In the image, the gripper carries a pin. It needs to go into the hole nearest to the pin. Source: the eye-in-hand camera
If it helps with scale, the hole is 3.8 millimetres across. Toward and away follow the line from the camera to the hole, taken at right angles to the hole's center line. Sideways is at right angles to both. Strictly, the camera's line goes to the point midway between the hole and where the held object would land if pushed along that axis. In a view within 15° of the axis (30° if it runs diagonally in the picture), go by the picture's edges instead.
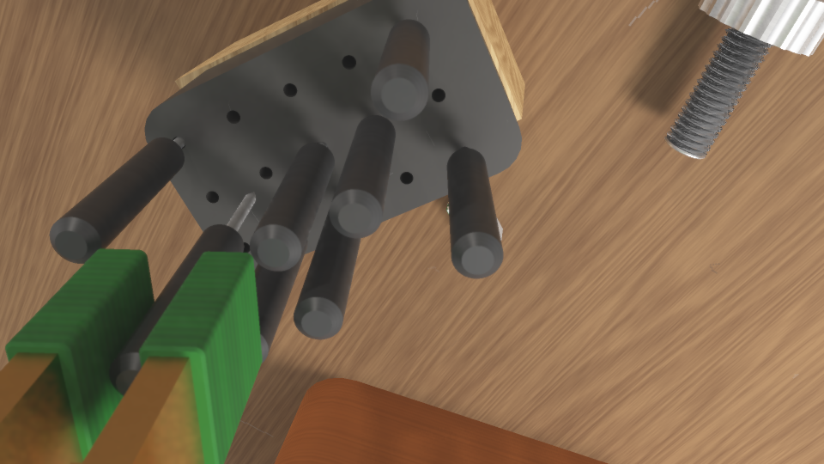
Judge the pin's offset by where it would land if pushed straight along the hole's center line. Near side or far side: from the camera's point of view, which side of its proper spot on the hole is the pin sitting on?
Far side
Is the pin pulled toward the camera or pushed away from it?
pushed
